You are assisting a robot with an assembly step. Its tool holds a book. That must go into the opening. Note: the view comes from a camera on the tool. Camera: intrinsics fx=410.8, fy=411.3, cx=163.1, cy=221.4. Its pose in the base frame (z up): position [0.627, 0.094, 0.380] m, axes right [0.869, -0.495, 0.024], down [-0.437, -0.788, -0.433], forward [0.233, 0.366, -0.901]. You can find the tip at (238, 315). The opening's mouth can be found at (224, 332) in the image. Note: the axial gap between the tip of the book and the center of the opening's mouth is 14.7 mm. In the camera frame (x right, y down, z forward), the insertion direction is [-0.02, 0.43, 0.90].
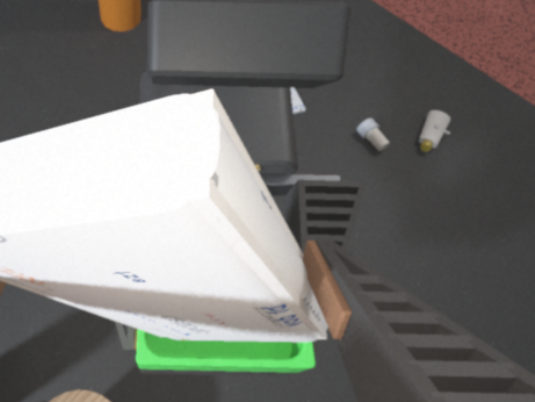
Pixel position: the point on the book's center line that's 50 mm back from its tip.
(181, 278)
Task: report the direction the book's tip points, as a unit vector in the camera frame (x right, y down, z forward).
[0.45, 0.38, 0.81]
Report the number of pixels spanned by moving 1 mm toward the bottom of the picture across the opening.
2.6
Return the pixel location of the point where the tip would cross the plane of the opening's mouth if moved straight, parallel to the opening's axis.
(231, 324)
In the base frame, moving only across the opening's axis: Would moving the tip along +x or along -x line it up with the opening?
-x
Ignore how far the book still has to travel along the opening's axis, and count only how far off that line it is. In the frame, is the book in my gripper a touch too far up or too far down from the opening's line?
up
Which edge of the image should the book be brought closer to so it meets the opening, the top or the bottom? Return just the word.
bottom
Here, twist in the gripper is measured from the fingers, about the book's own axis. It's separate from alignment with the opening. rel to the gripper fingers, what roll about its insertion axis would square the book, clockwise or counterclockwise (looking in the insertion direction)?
counterclockwise
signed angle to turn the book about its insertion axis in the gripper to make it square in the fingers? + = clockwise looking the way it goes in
-3.9°
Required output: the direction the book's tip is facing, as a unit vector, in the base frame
[0.41, -0.23, -0.88]
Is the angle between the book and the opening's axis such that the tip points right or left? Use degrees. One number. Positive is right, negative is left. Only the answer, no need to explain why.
27.6
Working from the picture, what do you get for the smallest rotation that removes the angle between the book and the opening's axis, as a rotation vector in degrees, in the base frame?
[14, 24, 0]
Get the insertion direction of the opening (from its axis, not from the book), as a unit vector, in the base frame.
[0.01, 0.00, -1.00]
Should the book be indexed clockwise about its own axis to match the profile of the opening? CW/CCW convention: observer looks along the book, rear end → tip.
No
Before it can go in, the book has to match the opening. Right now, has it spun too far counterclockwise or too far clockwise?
clockwise
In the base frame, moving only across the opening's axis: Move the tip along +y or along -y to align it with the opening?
-y
